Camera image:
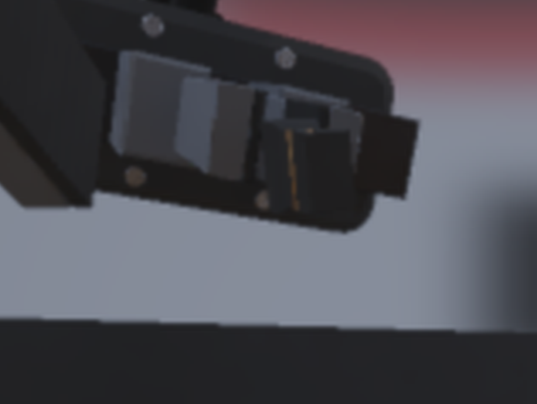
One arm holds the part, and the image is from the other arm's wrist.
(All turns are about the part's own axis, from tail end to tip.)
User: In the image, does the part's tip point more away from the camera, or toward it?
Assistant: toward

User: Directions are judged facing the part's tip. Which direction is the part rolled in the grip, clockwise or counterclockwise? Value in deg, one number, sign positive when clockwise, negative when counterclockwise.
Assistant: -14

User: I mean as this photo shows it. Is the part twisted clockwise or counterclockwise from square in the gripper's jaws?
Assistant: counterclockwise
